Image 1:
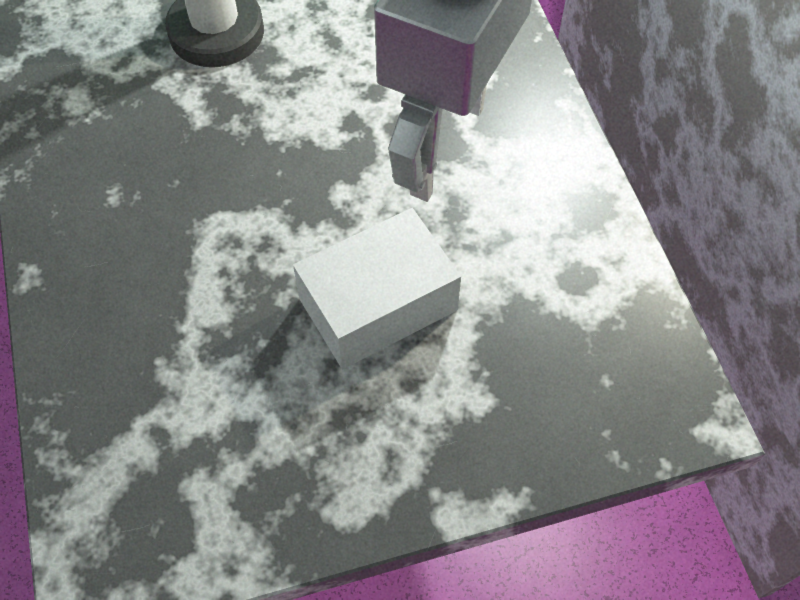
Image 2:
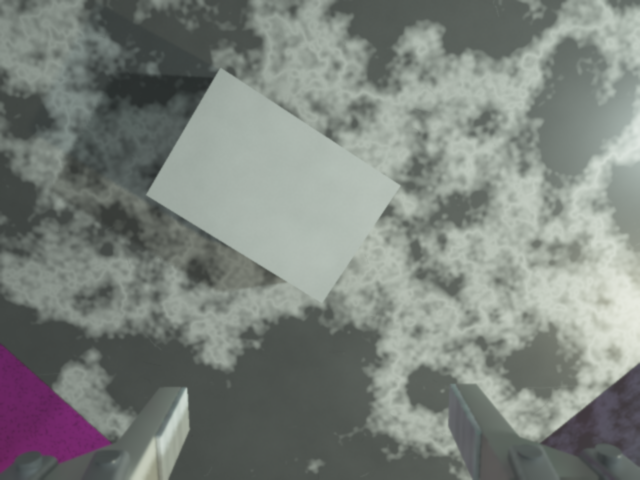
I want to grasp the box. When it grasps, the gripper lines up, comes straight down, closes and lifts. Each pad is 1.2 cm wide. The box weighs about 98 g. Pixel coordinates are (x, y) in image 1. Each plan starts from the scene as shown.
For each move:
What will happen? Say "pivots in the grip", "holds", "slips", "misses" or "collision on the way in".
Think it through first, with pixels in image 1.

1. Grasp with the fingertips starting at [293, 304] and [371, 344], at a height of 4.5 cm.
Way in: clear.
The fingers overlap it by 0.8 cm from their tips.
They meet a corner or a slope.
That's too steep for friction to hold.
Answer: slips

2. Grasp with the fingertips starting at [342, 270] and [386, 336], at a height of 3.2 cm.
Way in: a finger hits the box at [334, 259].
Answer: collision on the way in
